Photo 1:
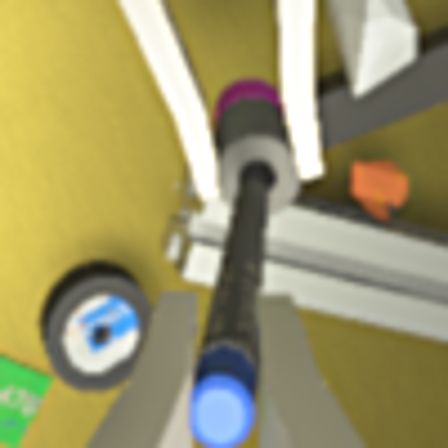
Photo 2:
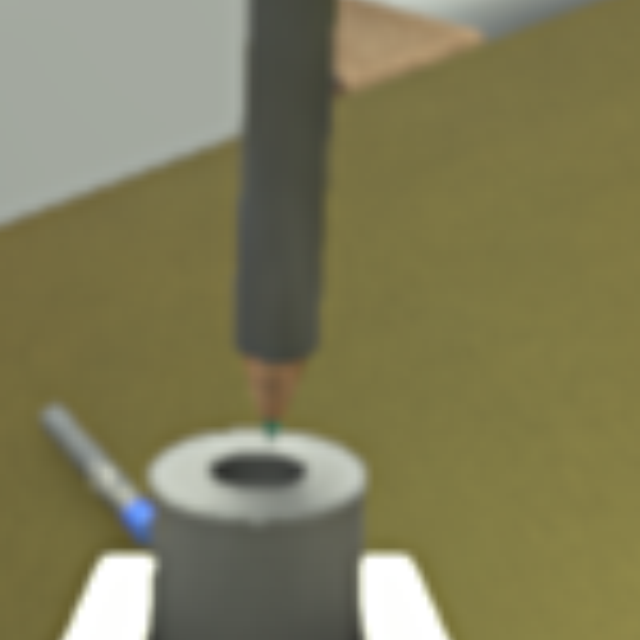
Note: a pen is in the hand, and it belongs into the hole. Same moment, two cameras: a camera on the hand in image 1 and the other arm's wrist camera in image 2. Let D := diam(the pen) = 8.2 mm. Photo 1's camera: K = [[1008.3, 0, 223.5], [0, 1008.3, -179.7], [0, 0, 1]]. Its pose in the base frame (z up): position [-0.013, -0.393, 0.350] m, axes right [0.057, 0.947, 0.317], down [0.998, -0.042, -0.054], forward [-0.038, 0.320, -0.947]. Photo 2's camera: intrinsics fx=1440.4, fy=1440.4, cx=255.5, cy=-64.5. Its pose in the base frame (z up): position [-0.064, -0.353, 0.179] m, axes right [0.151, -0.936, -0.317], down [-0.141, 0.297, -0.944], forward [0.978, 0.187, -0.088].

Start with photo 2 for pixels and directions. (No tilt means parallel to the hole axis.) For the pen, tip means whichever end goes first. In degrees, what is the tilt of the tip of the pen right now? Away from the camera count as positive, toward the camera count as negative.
+13°
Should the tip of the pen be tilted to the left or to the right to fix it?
The tip should be tilted to the right.
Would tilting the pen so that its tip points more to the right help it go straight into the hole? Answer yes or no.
yes
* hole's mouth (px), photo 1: [257, 178]
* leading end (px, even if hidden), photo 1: [253, 188]
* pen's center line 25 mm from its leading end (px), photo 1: [249, 215]
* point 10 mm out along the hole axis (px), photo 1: [259, 197]
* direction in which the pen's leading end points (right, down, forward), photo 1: [0.06, 0.13, 0.99]
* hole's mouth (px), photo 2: [257, 470]
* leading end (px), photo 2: [270, 438]
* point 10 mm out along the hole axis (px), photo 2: [257, 366]
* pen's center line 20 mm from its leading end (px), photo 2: [280, 248]
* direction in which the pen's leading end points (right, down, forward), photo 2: [-0.04, 0.97, 0.24]
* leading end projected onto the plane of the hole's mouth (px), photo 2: [270, 466]
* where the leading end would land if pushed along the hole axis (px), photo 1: [253, 183]
